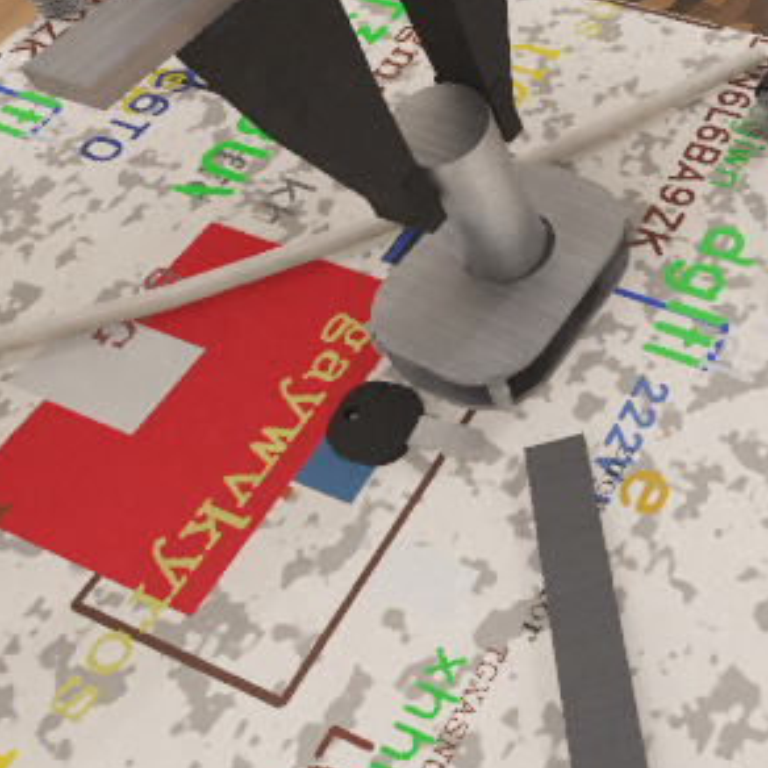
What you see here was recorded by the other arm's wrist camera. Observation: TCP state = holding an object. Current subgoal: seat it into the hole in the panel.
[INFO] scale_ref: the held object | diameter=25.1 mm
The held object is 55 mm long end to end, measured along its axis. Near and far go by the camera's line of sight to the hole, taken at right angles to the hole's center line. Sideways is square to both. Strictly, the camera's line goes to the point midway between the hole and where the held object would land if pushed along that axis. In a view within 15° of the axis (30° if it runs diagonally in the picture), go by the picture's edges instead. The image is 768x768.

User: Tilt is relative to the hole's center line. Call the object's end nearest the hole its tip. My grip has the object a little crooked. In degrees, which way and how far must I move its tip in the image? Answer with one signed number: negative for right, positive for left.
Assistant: 5°
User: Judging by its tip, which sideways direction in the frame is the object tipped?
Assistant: Right
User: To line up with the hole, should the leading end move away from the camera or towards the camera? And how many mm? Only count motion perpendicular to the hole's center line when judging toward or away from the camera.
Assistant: 1 mm away
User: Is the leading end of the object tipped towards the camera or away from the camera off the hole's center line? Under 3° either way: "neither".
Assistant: Away
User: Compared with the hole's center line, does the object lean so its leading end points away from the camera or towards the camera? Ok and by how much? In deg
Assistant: 6° away
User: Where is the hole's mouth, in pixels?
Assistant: [506, 245]
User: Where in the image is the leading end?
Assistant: [502, 243]
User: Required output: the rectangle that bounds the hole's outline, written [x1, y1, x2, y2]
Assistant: [457, 208, 554, 283]
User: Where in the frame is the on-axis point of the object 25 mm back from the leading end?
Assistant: [475, 194]
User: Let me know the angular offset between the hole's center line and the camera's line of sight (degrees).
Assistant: 41
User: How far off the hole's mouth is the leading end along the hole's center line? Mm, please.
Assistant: 2 mm
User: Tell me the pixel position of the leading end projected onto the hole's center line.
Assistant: [505, 240]
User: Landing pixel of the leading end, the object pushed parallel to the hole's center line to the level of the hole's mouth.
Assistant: [503, 247]
